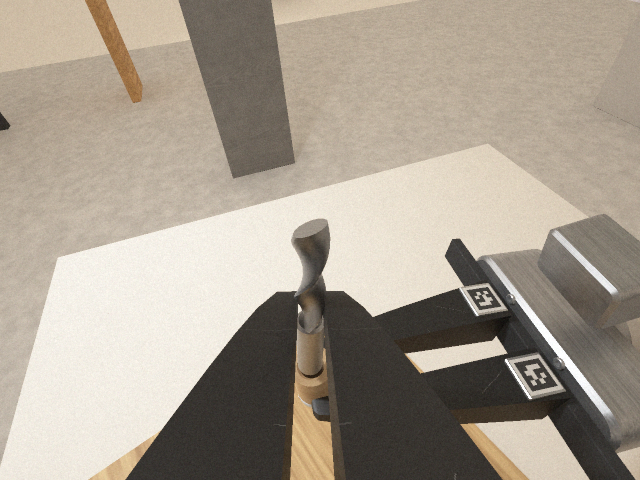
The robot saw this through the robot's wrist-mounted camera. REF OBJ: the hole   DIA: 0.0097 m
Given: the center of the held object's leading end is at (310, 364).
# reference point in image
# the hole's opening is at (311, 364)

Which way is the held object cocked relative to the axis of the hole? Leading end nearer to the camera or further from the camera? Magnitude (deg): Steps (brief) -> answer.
Leading end at (310, 364)
50 mm back along its center line: (310, 285)
If it were straight, that would be at (292, 280)
The difference has a component of 7.5 px nearer to the camera
At about 2.93 px/mm, that's 7.5 / 2.93 = 2.6 mm
Its tail end leans asin(2.6 / 50) = 3° that way, so its leading end points further from the camera
Answer: Further, 3°

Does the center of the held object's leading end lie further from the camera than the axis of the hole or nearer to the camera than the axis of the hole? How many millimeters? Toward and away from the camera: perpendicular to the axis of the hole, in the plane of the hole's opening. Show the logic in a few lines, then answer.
Leading end at (310, 364), hole at (311, 364)
Gap along the axis ≈ 5.7 mm
Pushed straight in, it lands at (311, 370)
Its miss has a component of 5.5 px nearer to the camera
Scale that way ≈ 2.48 px/mm
Offset = 5.5 / 2.48 = 2.2 mm
Answer: Nearer, 2.2 mm

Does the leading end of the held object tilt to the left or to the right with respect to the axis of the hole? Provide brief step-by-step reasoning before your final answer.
Leading end at (310, 364)
50 mm back along its center line: (310, 285)
If it were straight, that would be at (292, 280)
The difference has a component of 16.8 px to the right
At about 3.73 px/mm, that's 16.8 / 3.73 = 4.5 mm
Its tail end leans asin(4.5 / 50) = 5° that way, so its leading end points to the left
Answer: Left

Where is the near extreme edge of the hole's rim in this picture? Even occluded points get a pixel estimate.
(314, 376)

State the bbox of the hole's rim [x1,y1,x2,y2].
[299, 353, 324, 377]

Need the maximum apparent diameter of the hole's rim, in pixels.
25 px

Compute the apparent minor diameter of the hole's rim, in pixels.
23 px

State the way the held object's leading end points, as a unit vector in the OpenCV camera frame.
[-0.03, 0.68, 0.73]
